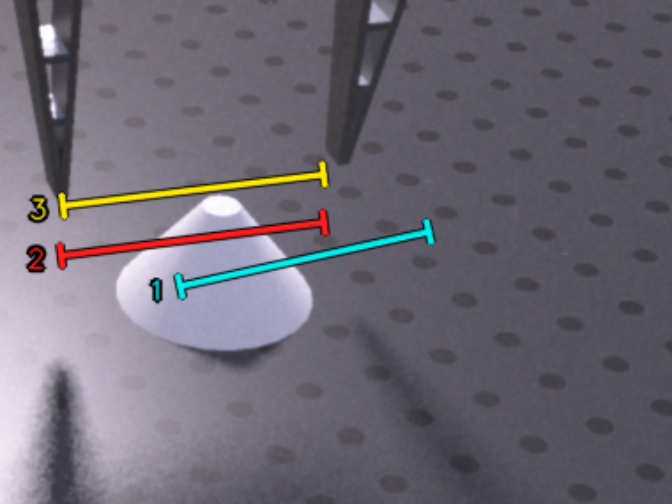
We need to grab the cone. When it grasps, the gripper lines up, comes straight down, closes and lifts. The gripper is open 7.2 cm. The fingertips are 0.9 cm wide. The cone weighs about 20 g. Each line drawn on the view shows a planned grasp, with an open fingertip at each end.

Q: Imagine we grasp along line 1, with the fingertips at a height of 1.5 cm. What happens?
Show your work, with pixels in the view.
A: Open fingertips: [180, 286] and [428, 231]
Way in: clear.
The fingers overlap it by 0.5 cm from their tips.
They only catch its edge, so the first finger pushes it aside.
Answer: A finger catches its edge, and pushes it aside.
